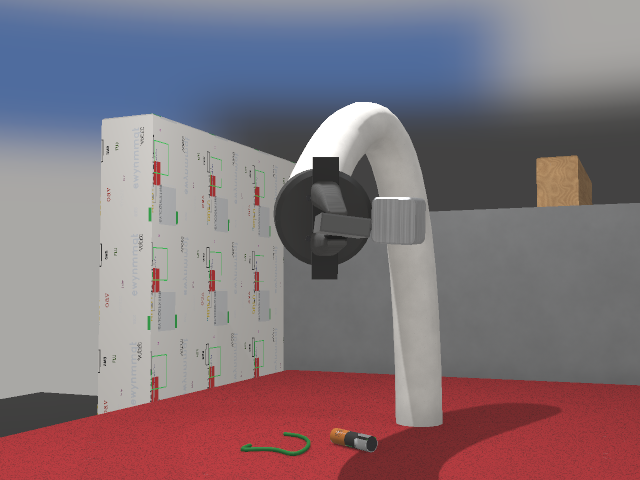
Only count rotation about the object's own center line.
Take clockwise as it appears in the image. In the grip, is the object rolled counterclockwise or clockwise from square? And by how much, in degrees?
clockwise, 7°

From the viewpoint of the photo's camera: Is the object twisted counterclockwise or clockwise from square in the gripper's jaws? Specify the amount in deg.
clockwise, 7°

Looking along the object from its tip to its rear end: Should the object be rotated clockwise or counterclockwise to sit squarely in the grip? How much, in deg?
counterclockwise, 7°

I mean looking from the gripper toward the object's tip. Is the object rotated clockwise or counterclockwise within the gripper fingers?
counterclockwise
